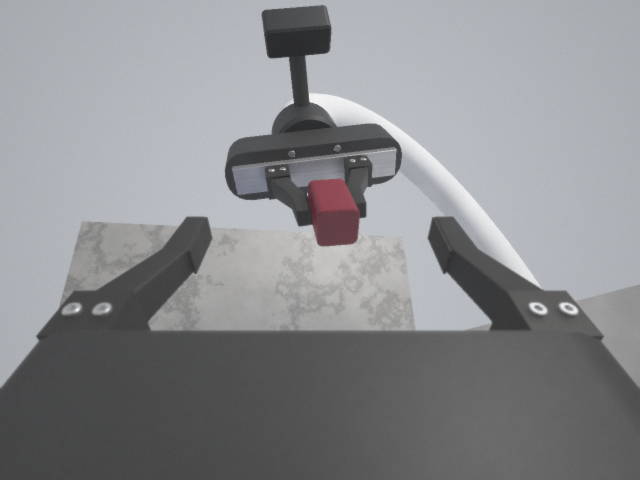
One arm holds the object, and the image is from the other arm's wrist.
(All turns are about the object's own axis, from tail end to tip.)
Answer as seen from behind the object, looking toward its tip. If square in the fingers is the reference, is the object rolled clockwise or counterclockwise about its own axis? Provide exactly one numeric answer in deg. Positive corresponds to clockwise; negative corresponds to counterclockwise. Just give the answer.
-4
